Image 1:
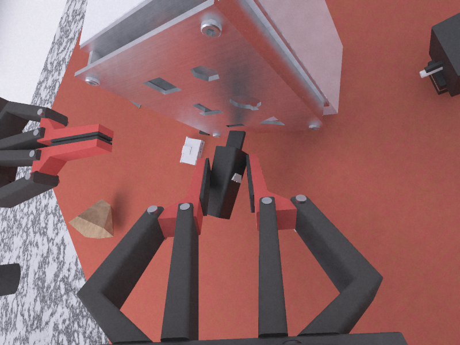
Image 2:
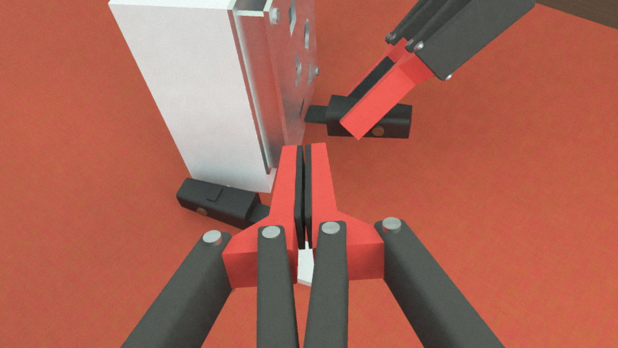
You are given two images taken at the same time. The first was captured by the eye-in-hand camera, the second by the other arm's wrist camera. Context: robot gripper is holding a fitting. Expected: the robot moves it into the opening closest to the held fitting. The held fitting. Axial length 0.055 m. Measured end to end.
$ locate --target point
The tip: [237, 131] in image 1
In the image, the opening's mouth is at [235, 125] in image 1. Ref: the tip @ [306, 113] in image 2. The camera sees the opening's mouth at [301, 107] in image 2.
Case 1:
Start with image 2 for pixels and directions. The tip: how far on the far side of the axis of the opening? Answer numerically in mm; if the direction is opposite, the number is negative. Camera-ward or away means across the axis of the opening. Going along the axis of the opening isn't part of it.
3
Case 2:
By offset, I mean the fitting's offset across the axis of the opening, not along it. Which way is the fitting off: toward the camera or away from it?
Away from the camera, 3 mm.
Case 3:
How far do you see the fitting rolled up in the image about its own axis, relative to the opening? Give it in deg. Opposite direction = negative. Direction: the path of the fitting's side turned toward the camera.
2
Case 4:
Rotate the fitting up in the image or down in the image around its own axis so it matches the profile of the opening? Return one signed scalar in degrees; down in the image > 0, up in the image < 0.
2
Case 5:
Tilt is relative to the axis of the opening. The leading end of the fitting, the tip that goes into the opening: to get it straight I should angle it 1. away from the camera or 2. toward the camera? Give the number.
2
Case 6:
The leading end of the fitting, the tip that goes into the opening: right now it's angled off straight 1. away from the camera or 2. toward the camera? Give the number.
1
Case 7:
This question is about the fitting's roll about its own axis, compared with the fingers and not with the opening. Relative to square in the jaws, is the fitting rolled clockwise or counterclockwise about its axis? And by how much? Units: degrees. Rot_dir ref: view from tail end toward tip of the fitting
Counterclockwise, 31°
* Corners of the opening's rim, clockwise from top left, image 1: [226, 125], [241, 124], [244, 125], [228, 127]
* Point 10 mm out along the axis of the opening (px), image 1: [233, 141]
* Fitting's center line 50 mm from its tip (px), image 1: [218, 208]
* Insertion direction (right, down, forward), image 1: [0.12, -0.99, 0.10]
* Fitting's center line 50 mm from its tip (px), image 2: [401, 121]
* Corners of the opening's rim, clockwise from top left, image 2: [303, 98], [304, 101], [300, 117], [299, 114]
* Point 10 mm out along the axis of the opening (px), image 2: [320, 109]
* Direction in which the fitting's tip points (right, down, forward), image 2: [-0.96, -0.12, 0.27]
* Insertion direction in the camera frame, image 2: [-0.98, -0.10, 0.15]
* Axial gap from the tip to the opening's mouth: 3 mm
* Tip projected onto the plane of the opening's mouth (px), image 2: [302, 113]
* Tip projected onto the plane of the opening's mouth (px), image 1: [238, 127]
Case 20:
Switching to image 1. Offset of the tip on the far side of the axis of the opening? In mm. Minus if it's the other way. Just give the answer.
3
